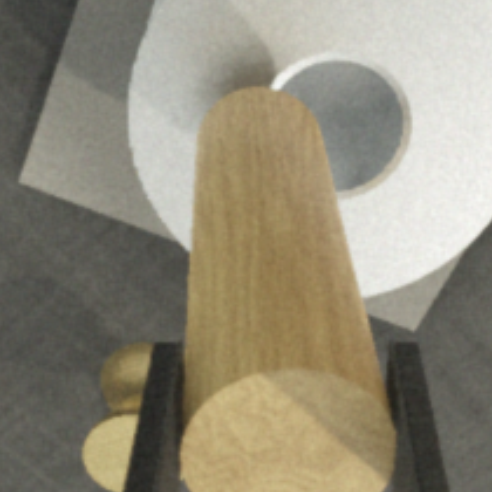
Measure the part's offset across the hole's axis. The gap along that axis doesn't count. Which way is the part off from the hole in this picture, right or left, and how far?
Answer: Left, 18.2 mm
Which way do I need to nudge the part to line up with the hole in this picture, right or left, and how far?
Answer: Right, 18.2 mm
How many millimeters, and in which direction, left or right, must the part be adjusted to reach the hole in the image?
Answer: 18.2 mm, right
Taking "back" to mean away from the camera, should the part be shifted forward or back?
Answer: back
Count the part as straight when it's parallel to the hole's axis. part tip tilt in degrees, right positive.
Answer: -2
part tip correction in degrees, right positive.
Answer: 2
